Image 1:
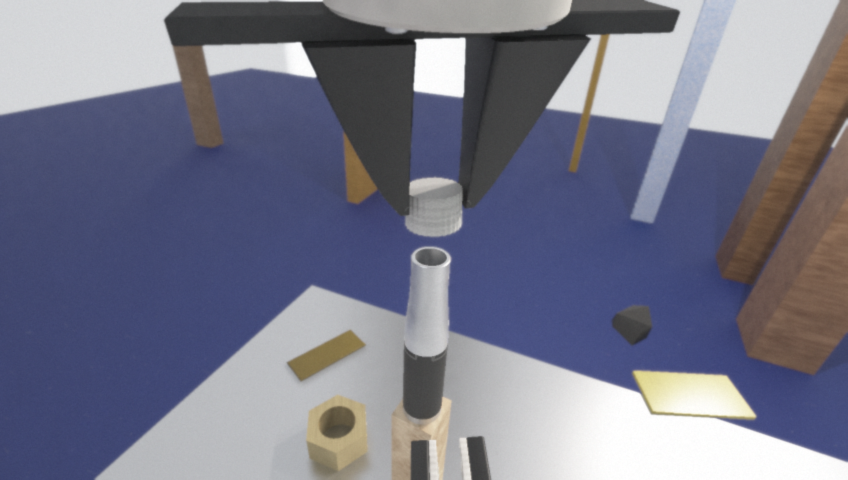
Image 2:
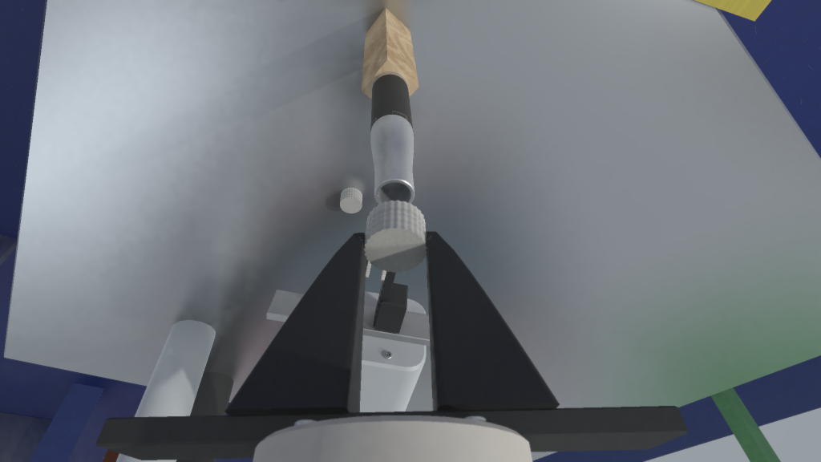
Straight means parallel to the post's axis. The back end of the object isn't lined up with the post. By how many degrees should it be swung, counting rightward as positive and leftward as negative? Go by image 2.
+2.2°
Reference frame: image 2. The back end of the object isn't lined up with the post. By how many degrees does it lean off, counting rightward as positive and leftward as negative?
-2.2°
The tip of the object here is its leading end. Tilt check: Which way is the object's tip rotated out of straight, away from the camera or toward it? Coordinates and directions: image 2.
The tip is rotated 2.8° away from the camera.
